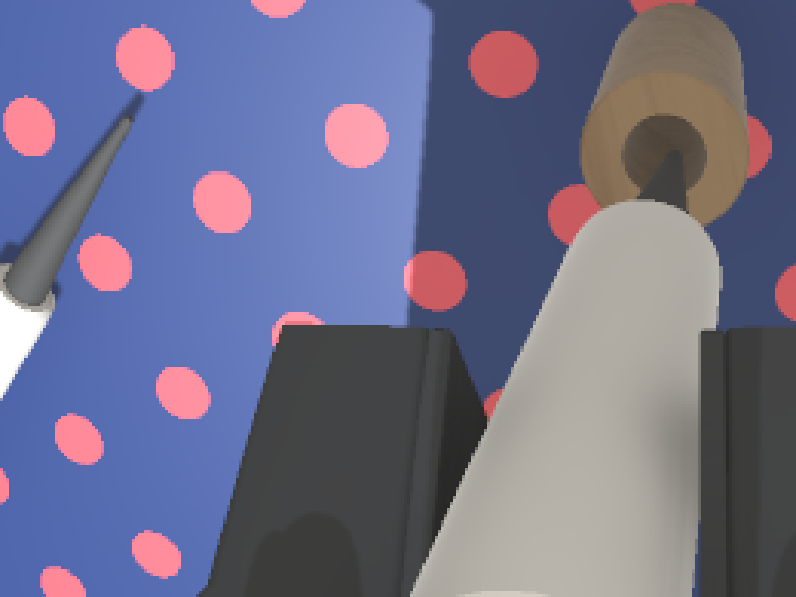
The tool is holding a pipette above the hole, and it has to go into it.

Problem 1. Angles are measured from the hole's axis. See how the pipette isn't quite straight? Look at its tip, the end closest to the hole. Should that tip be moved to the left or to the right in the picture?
Left
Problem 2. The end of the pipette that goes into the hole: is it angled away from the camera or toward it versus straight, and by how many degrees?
Away from the camera, 2°
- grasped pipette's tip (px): [675, 157]
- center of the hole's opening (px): [664, 156]
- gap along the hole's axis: 0 mm
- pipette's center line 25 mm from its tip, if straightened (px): [668, 222]
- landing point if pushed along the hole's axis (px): [675, 156]
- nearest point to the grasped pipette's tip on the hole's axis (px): [664, 156]
